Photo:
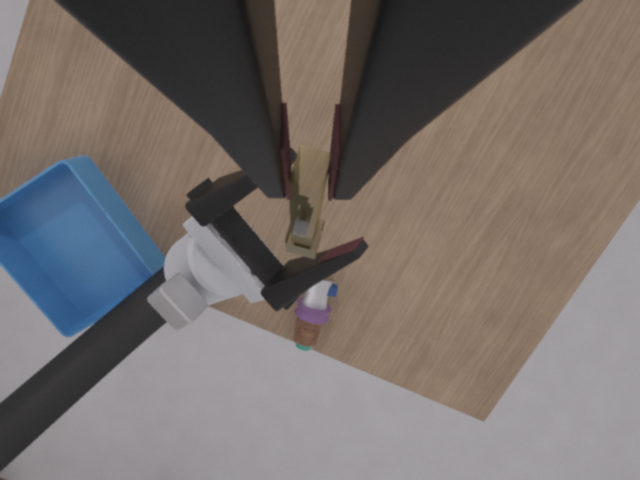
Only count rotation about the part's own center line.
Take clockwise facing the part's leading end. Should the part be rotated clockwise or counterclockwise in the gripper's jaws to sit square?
clockwise
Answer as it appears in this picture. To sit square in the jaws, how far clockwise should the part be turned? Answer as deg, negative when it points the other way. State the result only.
-14
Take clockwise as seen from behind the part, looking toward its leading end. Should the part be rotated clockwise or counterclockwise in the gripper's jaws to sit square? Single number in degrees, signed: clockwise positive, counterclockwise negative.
-14
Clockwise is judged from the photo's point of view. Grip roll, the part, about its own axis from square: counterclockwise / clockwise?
clockwise
